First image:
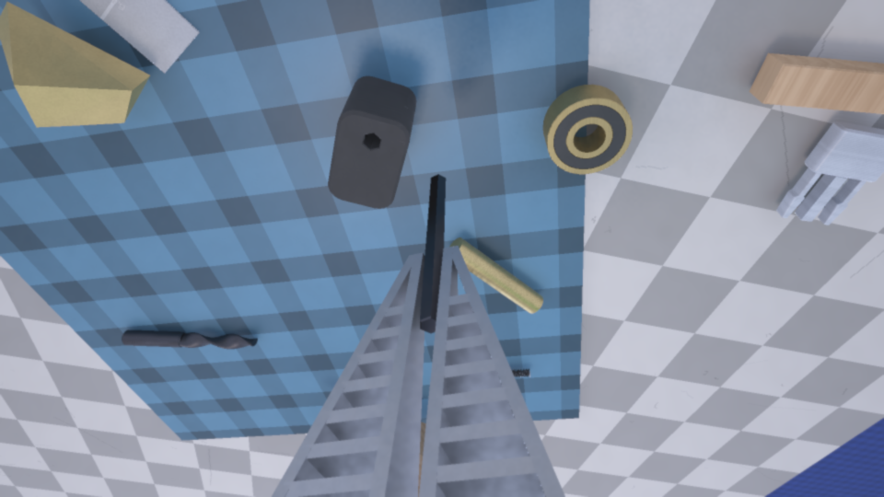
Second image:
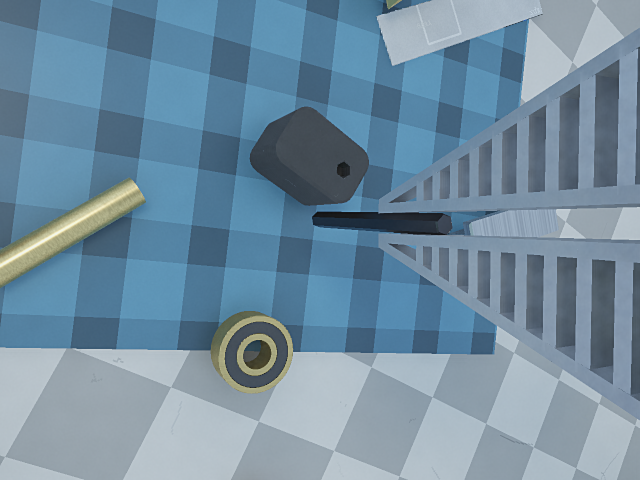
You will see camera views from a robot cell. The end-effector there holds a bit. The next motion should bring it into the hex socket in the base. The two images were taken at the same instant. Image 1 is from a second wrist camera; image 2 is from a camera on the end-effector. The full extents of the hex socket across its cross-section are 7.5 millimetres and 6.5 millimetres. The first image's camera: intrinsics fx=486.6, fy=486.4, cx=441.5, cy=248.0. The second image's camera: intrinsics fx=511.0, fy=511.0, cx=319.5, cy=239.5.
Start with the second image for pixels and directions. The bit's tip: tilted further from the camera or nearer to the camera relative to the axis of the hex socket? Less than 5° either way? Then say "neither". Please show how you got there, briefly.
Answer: If it were straight, the bit would be seen about 26° from end-on
It's seen about 28° from end-on
Its tail end leans 28 - 26 = 2° further from the camera, so its tip points nearer to the camera
Final answer: neither

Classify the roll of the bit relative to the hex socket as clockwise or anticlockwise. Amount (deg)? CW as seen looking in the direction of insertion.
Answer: 15° anticlockwise

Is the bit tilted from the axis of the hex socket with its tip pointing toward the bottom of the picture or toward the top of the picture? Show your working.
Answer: Tip at (318, 219)
50 mm back along its center line: (390, 222)
If it were straight, that would be at (385, 218)
The difference has a component of 4.6 px toward the bottom of the picture
At about 3.07 px/mm, that's 4.6 / 3.07 = 1.5 mm
Its tail end leans asin(1.5 / 50) = 2° that way, so its tip points toward the top of the picture
Final answer: Up

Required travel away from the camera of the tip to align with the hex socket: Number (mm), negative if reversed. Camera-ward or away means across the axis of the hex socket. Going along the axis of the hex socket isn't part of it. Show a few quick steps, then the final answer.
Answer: The second image: tip at (318, 219), hex socket at (344, 169)
The first image: tip at (438, 181), hex socket at (371, 141)
Let g be the gap along the axis, d the offset away from the second image's camera, and s the offset downward in the second image
s ≈ 19.8 mm
In the second image it looks -14.1 mm out along the axis: 0.49 g + 0.87 d - 0.08 s = -14.1
In the first image it looks 6.0 mm out along the axis: 0.49 g - 0.63 d - 0.6 s = 6.0
Solving: g = 10.4 mm, d = -20.3 mm
Final answer: 20.3
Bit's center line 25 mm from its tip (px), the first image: (436, 217)
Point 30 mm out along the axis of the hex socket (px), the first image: (359, 183)
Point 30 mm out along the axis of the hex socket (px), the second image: (380, 162)
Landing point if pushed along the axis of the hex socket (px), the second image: (307, 219)
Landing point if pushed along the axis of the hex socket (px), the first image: (439, 167)
